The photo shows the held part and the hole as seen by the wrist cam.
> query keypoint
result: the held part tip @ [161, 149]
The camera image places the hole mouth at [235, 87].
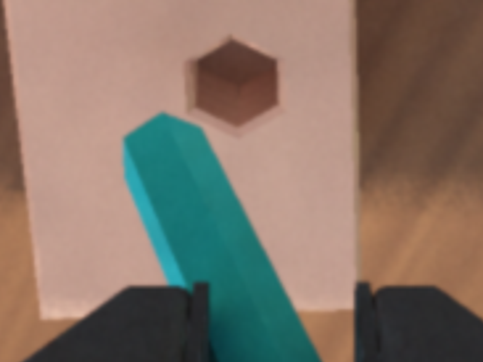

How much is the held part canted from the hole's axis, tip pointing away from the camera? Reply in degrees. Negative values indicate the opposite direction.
-1

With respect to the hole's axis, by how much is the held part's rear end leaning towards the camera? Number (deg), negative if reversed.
-1

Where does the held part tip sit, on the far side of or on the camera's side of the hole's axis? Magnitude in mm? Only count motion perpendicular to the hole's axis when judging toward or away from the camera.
Far side, 2 mm

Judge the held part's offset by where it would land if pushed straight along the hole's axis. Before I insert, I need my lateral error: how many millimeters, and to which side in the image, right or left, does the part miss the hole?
5 mm, left

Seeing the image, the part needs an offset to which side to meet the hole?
The right

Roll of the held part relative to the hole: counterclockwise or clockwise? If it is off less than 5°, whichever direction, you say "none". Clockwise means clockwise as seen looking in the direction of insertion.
none

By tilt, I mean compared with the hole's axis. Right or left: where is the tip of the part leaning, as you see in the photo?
left

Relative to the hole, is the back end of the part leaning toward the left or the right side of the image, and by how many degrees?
Toward the right side, 16 degrees
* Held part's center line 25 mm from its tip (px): [249, 339]
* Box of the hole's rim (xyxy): [191, 44, 279, 128]
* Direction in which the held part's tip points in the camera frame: [-0.28, -0.47, 0.84]
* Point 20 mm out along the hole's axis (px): [228, 211]
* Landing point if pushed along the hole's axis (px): [168, 98]
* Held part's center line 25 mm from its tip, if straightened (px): [137, 333]
